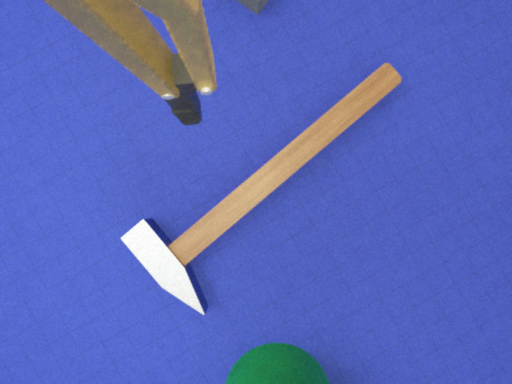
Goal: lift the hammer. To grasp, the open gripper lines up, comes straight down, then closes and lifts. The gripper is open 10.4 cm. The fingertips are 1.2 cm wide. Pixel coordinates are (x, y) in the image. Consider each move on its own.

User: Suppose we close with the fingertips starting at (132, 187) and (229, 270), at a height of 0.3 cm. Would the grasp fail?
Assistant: No.

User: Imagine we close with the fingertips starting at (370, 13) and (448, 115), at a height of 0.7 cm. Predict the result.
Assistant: The fingers miss it, and close on air.

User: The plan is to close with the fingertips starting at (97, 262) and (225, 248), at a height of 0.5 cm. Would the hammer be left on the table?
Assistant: No.
